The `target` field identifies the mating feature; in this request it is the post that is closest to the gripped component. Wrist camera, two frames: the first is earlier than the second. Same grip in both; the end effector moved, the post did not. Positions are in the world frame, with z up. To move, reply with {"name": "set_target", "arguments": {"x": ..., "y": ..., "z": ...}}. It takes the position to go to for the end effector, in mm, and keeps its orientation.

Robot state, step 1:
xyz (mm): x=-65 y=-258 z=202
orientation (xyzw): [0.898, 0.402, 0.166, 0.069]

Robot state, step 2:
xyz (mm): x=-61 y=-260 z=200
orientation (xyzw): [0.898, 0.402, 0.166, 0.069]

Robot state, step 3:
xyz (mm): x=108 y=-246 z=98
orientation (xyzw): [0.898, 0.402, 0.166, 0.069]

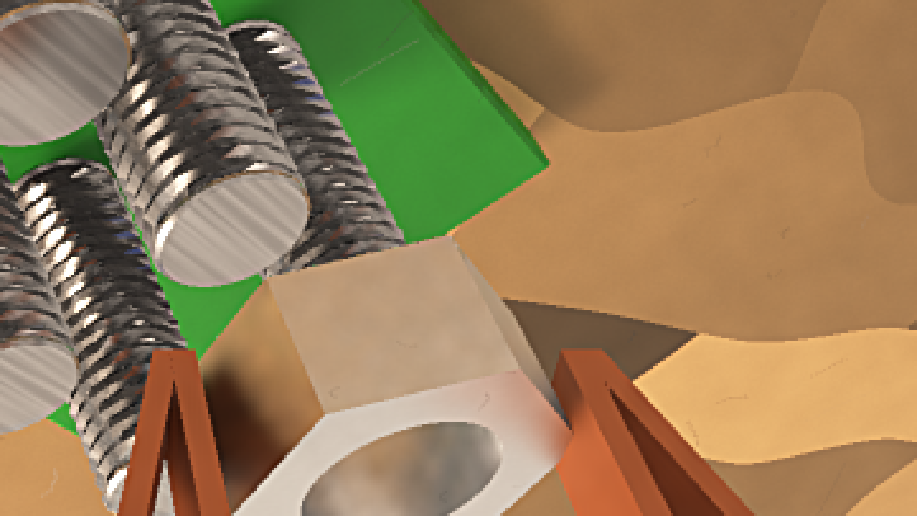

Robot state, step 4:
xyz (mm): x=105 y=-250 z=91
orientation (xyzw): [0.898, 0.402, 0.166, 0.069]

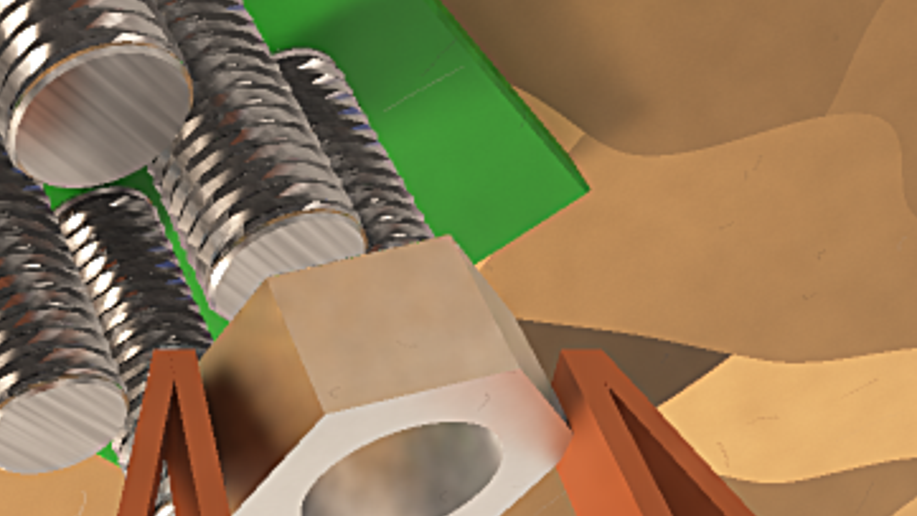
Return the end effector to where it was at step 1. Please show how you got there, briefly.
Now at x=105 y=-250 z=91
Move by x=-170 y=-8 z=111
x: 105 - 170 = -65
y: -250 - 8 = -258
z: 91 + 111 = 202
=> {"name": "set_target", "arguments": {"x": -65, "y": -258, "z": 202}}
